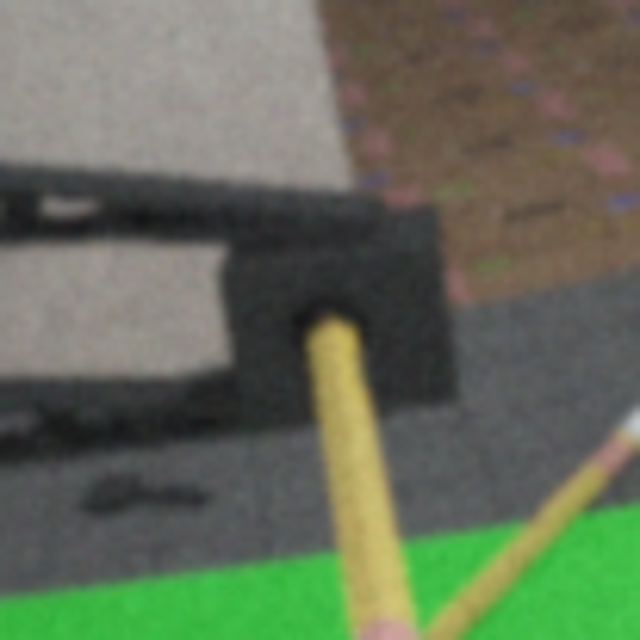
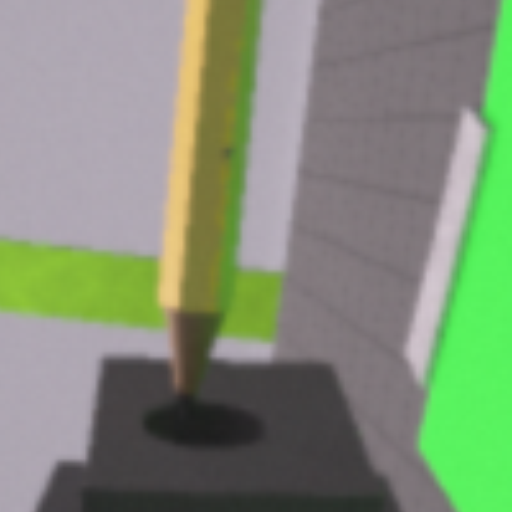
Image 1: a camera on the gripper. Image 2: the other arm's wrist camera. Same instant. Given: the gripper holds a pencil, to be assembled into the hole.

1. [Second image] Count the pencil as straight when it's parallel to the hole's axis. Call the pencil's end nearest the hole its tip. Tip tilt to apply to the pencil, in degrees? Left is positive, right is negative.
-3°
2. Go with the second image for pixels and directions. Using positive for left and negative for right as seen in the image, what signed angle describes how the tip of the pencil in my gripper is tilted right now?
3°
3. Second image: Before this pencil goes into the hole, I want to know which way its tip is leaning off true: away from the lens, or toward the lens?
Toward the lens
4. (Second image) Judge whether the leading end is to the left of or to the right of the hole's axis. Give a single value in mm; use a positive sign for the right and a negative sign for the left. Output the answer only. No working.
-2.5
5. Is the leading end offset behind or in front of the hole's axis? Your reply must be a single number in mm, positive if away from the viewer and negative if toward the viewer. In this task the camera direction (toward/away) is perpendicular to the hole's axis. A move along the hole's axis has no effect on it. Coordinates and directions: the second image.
0.4
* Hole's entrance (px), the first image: (327, 330)
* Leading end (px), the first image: (328, 317)
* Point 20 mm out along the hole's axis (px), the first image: (320, 370)
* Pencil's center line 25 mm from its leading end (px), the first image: (338, 373)
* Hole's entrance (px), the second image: (206, 422)
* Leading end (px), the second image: (184, 418)
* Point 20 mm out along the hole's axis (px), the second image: (214, 250)
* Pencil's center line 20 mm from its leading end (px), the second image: (201, 243)
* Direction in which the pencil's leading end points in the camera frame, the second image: [-0.10, 0.99, 0.10]
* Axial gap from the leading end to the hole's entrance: 0.2 mm
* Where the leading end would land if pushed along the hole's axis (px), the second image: (184, 420)
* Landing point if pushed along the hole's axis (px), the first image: (328, 316)
